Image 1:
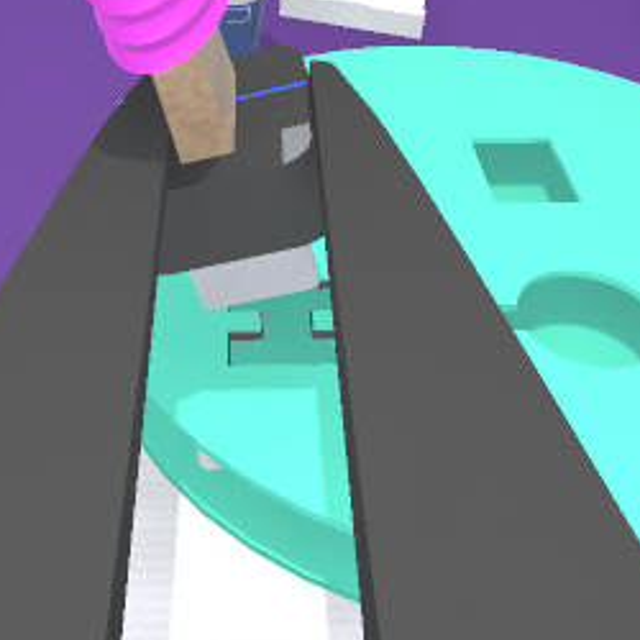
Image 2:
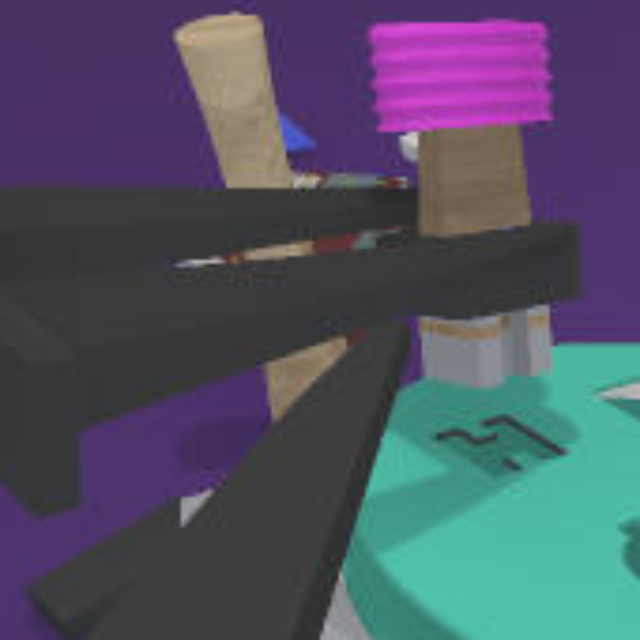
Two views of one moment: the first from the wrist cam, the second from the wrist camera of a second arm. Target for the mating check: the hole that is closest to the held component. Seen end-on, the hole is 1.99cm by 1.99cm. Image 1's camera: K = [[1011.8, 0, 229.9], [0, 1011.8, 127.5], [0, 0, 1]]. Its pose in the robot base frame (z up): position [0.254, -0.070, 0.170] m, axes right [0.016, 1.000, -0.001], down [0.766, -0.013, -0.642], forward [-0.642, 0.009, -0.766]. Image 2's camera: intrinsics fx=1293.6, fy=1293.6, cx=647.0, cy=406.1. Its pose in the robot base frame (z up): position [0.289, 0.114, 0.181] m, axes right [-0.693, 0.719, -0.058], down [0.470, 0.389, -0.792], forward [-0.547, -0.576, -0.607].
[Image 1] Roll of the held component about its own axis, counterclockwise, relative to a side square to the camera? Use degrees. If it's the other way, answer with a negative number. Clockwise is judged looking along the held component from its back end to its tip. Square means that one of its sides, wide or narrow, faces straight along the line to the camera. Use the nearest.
-12
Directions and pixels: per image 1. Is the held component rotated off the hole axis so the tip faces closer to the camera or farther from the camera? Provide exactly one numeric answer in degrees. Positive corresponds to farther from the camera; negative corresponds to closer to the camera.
+1
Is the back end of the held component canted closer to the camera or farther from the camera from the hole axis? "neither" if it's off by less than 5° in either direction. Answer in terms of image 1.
neither
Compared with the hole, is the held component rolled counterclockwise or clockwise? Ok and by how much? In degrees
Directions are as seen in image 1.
clockwise, 1°
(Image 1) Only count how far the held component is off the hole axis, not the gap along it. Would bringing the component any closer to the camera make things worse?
Yes
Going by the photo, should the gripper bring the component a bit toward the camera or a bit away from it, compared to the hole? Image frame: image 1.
A bit away from the camera, 1.4 mm.
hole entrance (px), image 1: (286, 320)
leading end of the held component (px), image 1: (261, 262)
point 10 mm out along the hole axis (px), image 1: (288, 276)
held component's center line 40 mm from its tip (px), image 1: (189, 57)
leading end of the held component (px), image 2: (488, 374)
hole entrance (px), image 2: (500, 444)
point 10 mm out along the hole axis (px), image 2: (505, 401)
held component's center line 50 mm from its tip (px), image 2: (468, 123)
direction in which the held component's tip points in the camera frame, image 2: [0.05, 0.97, 0.24]
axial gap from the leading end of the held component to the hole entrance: 1.42 cm
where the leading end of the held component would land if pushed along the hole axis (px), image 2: (482, 436)
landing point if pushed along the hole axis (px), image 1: (260, 325)
